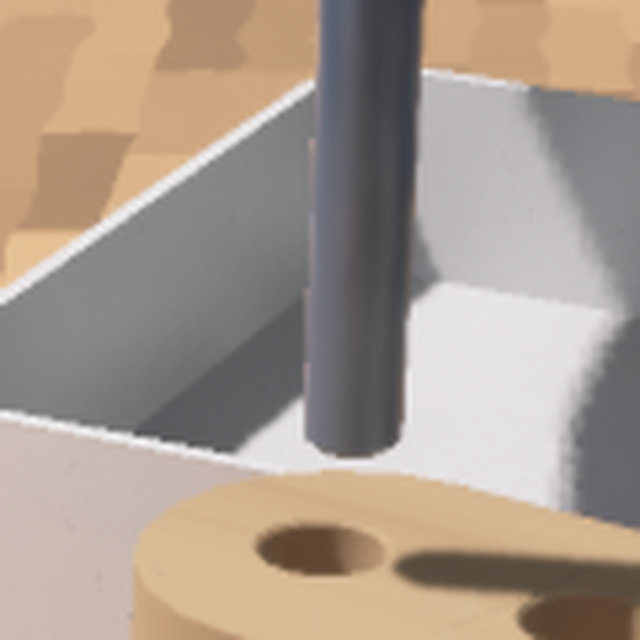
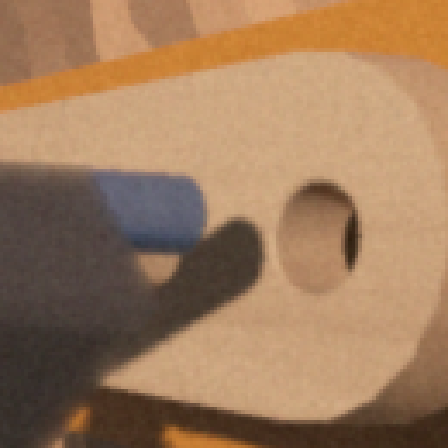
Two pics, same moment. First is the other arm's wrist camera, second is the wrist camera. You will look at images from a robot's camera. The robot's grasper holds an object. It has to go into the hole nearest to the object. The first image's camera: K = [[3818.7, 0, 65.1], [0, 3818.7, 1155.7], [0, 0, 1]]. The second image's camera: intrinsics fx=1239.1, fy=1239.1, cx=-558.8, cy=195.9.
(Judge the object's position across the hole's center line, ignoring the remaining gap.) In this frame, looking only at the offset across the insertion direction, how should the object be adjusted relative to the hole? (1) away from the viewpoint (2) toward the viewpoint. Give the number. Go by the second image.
2
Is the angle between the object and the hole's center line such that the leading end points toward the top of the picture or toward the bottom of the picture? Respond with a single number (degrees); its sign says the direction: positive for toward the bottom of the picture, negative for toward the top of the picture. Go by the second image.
0
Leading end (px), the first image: [352, 443]
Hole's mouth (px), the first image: [323, 547]
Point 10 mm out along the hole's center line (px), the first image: [327, 431]
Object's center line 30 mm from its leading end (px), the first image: [369, 65]
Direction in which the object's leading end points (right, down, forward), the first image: [0.00, 0.84, 0.55]
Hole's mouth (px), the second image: [312, 237]
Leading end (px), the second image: [185, 215]
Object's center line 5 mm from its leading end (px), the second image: [134, 212]
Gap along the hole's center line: 0.0102 m
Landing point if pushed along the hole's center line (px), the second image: [288, 222]
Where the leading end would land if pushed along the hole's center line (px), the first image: [347, 562]
